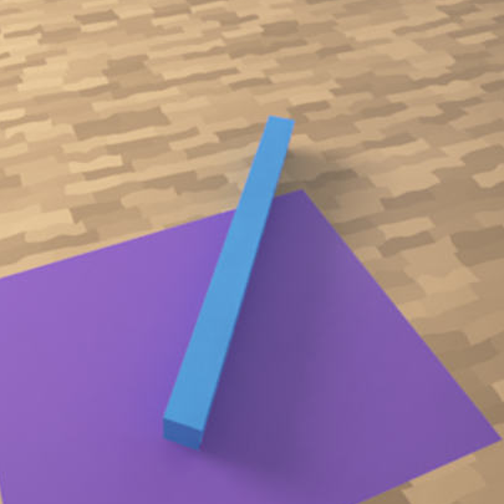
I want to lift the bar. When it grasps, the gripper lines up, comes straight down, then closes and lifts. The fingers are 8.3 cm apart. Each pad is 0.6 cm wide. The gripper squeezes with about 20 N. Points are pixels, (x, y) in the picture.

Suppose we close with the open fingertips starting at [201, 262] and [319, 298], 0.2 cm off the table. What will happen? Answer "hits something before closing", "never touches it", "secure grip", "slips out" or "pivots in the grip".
secure grip
